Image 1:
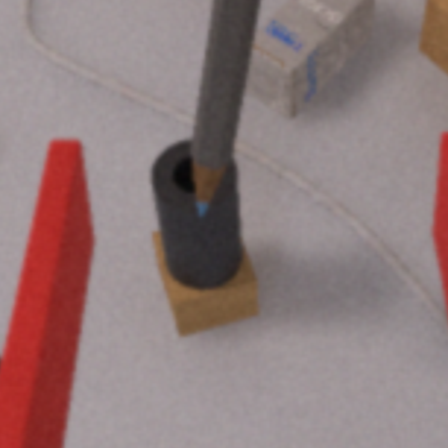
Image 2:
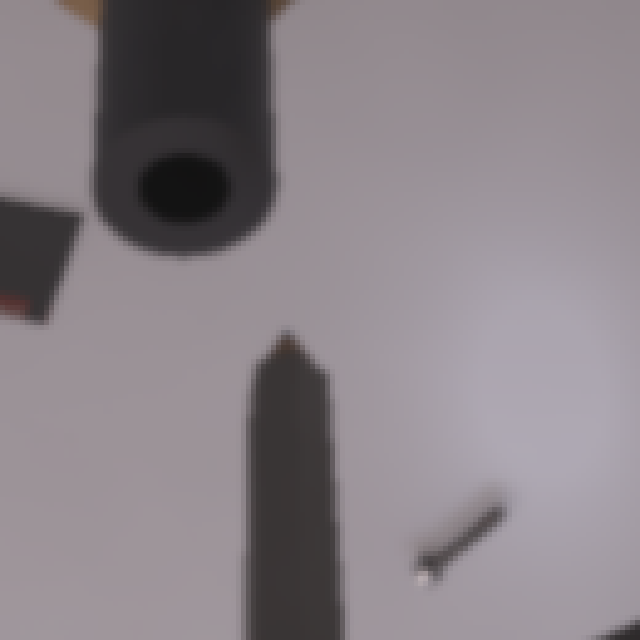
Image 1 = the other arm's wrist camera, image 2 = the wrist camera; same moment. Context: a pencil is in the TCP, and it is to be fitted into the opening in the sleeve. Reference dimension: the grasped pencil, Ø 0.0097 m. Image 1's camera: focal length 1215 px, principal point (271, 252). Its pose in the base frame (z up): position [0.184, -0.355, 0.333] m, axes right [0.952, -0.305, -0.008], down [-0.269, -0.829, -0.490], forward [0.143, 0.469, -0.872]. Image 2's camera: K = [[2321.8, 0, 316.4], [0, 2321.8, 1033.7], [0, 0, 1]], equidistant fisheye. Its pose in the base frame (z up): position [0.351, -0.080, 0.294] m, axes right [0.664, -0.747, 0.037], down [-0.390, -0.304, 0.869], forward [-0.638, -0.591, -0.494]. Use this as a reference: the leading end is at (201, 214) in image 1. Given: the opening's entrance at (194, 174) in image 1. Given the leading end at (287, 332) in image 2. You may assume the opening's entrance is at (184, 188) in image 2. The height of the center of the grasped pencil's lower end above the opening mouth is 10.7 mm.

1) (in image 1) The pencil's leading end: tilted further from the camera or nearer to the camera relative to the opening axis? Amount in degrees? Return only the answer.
Nearer, 18°
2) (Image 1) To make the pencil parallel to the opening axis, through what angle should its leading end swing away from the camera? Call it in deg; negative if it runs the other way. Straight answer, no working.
+18
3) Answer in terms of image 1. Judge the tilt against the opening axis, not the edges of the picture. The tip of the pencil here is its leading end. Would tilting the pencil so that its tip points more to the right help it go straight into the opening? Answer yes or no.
yes
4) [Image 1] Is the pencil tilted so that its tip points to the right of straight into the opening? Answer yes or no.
no
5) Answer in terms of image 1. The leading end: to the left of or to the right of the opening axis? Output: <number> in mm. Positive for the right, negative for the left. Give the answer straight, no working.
+0.6
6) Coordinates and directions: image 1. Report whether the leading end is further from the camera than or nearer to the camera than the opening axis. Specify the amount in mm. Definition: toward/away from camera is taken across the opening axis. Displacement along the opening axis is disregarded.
Nearer, 18.2 mm
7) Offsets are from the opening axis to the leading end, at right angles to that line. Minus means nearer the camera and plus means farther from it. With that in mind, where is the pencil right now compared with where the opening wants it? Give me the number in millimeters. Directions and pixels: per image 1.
-18.2 mm
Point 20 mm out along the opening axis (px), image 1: (189, 127)
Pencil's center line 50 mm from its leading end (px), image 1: (232, 30)
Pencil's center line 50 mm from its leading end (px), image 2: (291, 517)
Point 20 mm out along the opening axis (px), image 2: (184, 301)
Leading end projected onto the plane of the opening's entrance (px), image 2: (284, 273)
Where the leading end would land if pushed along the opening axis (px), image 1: (204, 237)
